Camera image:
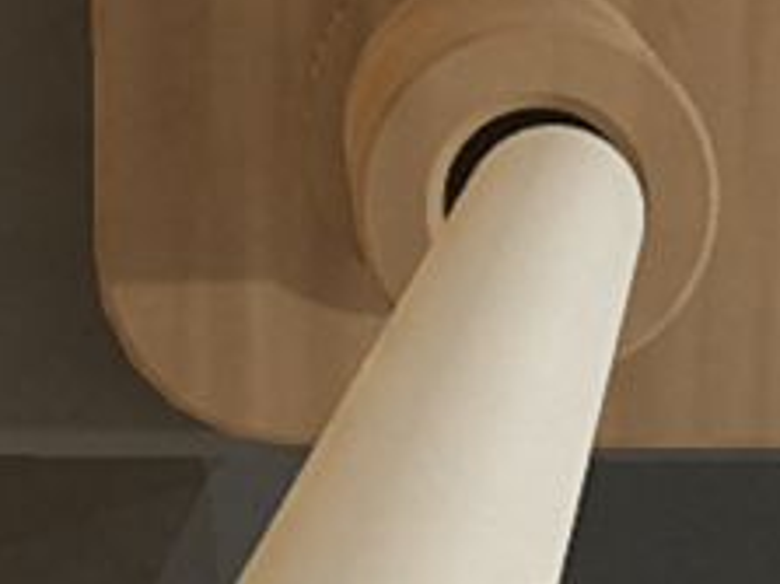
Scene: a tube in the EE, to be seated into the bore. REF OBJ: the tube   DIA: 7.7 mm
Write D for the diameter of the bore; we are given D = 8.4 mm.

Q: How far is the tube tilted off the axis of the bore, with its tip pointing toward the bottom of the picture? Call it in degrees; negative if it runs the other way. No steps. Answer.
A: 0
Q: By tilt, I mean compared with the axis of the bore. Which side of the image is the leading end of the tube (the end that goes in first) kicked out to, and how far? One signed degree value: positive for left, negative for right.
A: -7°
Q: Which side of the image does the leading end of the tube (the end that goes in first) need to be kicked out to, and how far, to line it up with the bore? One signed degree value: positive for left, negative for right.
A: 7°
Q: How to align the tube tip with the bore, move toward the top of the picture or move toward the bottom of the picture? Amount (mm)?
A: Down, 0.8 mm
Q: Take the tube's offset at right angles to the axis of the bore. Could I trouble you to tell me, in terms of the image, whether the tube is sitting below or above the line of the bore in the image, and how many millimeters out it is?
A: Above, 0.8 mm
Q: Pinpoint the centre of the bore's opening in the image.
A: (537, 203)
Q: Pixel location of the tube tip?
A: (553, 216)
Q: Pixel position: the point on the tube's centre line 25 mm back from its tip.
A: (515, 309)
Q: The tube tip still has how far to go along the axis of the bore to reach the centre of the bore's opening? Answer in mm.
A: Unclear when looking along the axis: probably 0 to 17 mm. A side view would help.
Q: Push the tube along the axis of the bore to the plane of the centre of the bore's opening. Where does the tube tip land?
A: (539, 186)
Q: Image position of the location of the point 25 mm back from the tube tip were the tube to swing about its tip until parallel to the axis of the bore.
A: (598, 316)
